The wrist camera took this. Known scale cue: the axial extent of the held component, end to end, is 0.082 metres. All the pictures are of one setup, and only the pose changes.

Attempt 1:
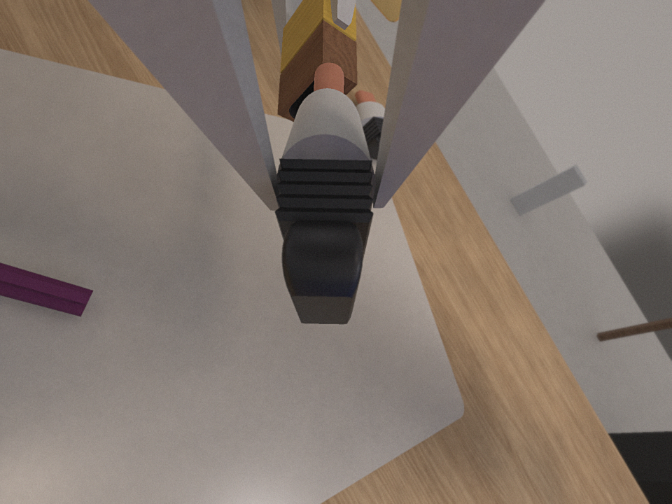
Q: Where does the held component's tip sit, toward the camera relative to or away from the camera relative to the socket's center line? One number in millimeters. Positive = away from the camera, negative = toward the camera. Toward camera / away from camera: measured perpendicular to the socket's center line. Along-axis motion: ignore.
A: -9.7

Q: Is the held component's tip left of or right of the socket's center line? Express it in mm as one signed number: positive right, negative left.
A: 5.3

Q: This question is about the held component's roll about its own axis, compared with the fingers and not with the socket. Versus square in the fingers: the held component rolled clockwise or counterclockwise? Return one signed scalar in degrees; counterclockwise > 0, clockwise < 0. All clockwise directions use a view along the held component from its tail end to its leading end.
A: 0

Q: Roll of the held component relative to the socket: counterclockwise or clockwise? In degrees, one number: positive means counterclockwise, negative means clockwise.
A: 36

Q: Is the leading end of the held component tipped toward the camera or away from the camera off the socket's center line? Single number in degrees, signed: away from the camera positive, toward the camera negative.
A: 2
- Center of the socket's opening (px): (315, 100)
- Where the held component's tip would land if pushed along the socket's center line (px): (329, 81)
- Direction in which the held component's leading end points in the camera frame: [0.02, -0.93, 0.37]

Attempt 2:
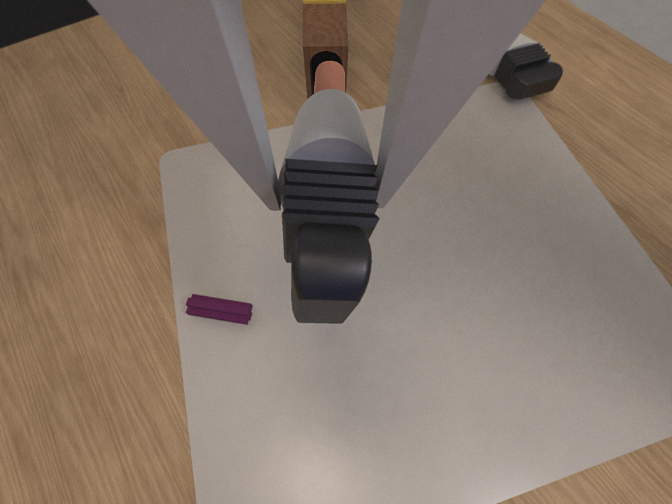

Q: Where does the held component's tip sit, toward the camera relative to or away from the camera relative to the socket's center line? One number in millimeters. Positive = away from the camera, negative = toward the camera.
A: -7.6

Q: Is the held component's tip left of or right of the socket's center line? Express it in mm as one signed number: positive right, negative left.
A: 0.6

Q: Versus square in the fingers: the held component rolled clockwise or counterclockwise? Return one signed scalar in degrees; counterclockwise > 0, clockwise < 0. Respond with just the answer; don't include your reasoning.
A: -6

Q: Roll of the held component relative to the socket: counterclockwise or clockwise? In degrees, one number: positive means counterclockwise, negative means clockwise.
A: -6

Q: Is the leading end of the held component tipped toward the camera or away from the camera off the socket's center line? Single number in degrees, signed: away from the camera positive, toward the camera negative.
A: 0
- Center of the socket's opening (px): (326, 82)
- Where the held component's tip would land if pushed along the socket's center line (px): (327, 66)
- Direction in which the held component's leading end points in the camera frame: [0.01, -0.94, 0.34]

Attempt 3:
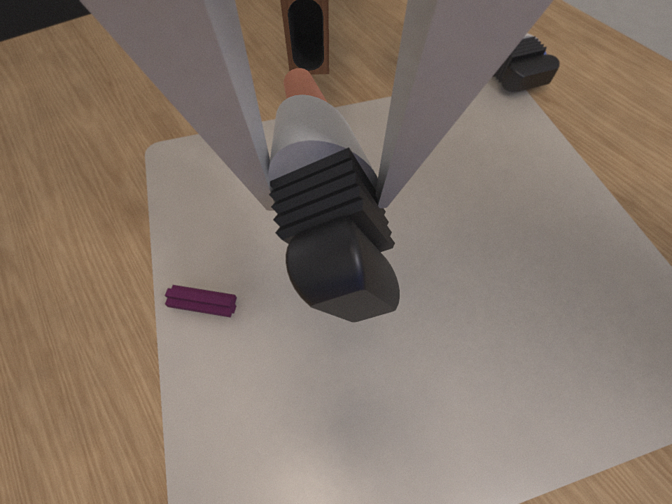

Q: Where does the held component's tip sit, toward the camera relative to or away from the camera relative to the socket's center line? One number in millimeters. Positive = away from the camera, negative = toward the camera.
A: 8.5

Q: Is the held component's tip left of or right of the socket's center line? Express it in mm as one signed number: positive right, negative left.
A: 0.2

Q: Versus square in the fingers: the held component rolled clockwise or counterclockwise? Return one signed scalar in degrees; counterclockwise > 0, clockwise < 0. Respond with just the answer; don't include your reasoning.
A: 22

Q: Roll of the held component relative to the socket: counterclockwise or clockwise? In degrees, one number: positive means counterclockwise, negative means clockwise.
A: 22

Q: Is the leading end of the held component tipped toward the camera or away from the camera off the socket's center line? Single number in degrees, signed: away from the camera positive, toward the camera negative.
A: 1
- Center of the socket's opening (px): (307, 37)
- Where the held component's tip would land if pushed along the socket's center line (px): (307, 57)
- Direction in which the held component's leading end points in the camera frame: [-0.20, -0.90, 0.37]

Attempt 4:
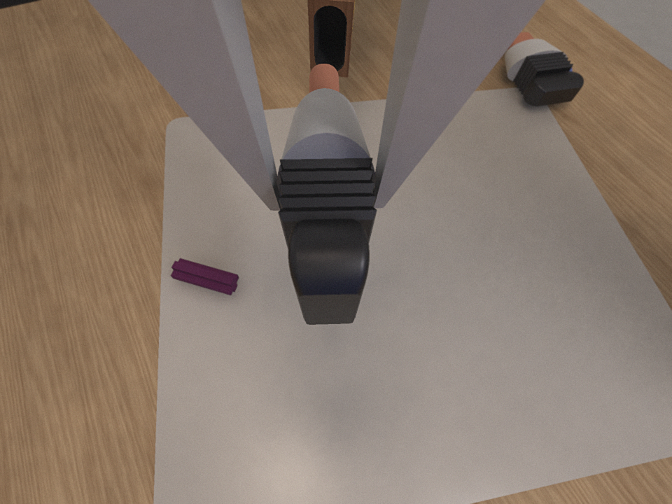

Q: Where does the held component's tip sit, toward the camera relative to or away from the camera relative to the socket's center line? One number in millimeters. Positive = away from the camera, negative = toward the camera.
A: 2.5

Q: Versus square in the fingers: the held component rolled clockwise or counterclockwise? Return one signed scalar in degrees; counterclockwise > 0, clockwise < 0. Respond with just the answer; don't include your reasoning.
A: 0

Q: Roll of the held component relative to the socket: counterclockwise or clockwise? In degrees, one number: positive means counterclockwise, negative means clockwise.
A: 1

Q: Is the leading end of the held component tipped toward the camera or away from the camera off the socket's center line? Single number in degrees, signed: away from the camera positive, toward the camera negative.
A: 3
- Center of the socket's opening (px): (329, 42)
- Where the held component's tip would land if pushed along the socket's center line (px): (329, 47)
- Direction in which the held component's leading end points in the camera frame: [-0.03, -0.92, 0.38]

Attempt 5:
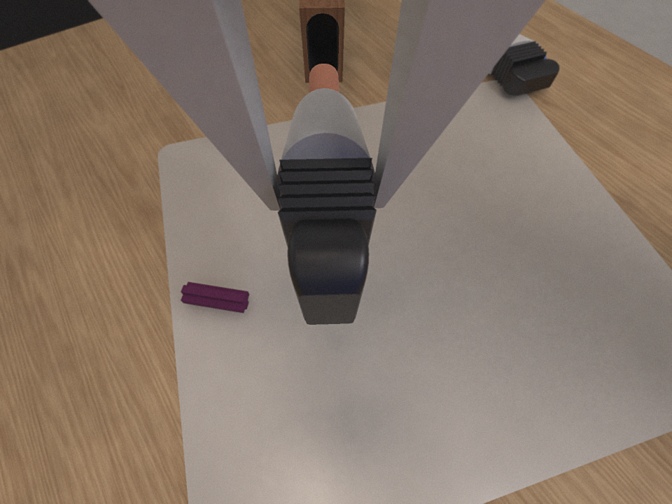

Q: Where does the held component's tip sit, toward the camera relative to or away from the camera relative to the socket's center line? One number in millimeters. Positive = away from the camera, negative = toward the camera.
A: 0.0

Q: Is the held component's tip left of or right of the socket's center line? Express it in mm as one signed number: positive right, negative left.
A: 0.0

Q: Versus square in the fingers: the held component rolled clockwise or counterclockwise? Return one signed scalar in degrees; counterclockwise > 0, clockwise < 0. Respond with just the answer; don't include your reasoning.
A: 0

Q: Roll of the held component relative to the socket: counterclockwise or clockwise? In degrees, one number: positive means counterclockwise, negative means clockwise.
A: 0

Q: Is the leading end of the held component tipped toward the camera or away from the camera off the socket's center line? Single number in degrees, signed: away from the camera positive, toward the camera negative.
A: 0
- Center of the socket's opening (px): (323, 49)
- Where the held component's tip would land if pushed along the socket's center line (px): (323, 49)
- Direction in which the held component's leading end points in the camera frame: [-0.03, -0.92, 0.38]

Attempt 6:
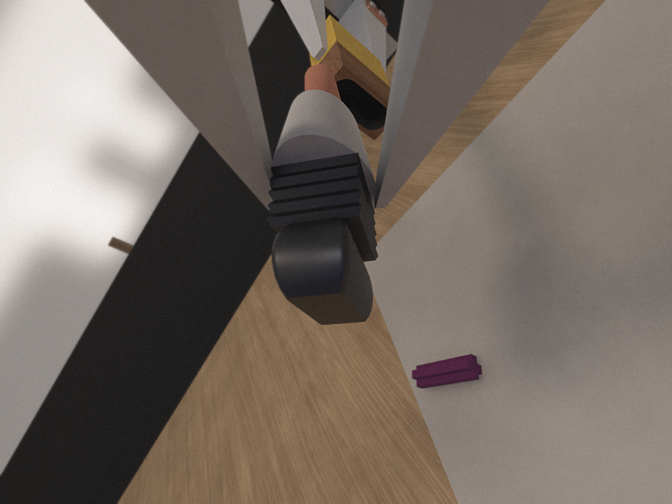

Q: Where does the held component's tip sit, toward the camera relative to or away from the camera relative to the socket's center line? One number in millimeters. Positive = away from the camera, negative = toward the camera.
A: -13.1

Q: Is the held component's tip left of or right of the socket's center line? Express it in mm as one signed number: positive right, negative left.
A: -11.8

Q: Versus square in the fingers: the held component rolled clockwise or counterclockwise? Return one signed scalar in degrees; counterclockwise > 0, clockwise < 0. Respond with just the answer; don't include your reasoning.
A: 13

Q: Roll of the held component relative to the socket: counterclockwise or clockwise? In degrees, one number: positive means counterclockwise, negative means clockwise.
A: -36

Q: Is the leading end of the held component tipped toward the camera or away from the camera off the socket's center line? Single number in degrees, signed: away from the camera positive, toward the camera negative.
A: -15
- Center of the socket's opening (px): (360, 106)
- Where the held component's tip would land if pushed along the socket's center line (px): (323, 83)
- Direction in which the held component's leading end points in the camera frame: [-0.03, -0.92, 0.38]
